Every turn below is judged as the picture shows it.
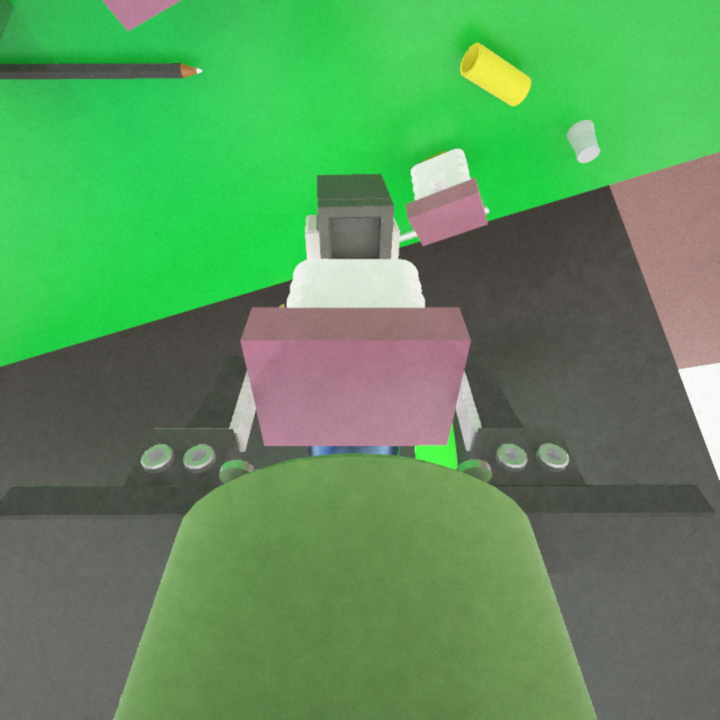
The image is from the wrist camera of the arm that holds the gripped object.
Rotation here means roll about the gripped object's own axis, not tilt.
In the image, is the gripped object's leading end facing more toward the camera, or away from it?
Away
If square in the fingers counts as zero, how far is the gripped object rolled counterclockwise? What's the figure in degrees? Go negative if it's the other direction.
0
